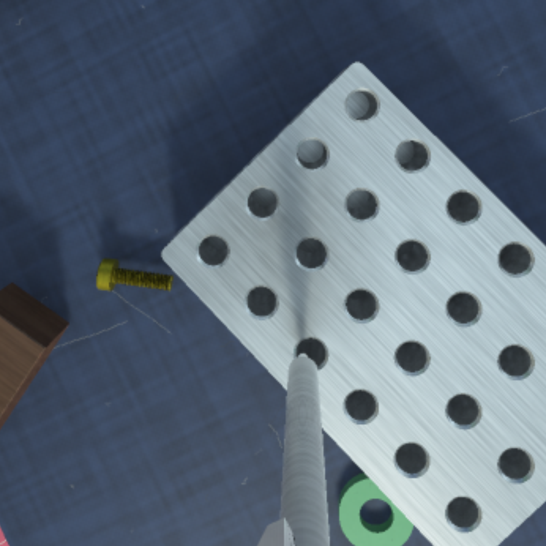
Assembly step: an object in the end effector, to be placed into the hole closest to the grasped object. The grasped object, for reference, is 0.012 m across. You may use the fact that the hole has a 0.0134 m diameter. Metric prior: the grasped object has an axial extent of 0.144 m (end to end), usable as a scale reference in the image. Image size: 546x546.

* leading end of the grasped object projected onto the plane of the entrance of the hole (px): (302,351)
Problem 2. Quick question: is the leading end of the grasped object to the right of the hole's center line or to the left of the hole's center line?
left
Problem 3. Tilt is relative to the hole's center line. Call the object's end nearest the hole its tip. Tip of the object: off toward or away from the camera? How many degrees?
Away, 3°
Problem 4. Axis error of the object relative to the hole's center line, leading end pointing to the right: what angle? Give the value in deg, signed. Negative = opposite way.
1
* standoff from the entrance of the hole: 1.3 mm
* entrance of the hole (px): (310,354)
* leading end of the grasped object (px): (302,353)
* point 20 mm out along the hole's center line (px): (312,376)
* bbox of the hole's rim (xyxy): [295, 339, 325, 369]
